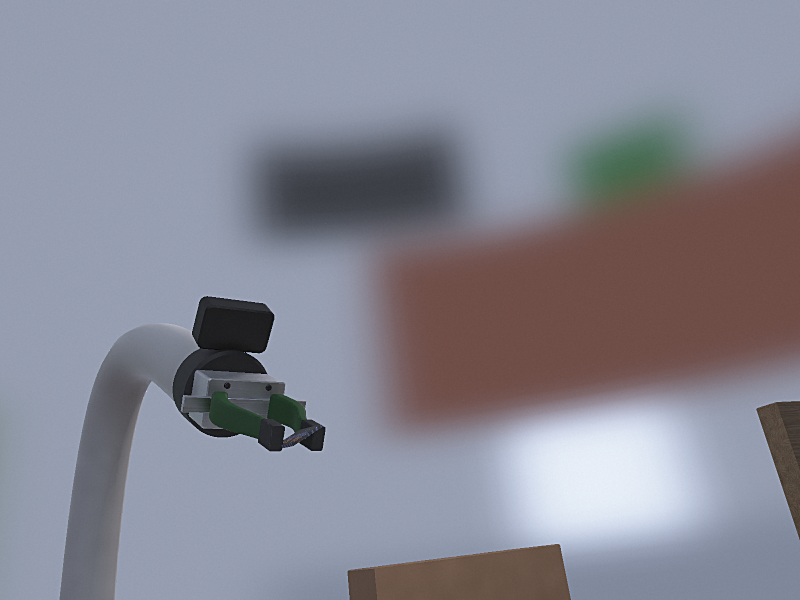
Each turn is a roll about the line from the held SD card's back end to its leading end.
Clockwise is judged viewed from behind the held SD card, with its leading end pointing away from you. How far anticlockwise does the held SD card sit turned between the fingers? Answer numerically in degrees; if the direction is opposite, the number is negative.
-30
